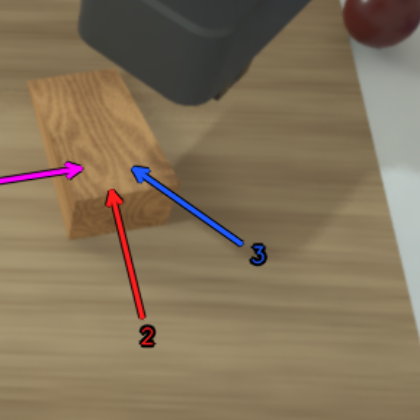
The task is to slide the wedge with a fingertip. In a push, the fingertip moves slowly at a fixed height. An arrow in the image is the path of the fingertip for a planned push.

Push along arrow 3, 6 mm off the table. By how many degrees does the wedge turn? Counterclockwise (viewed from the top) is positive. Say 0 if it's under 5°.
0
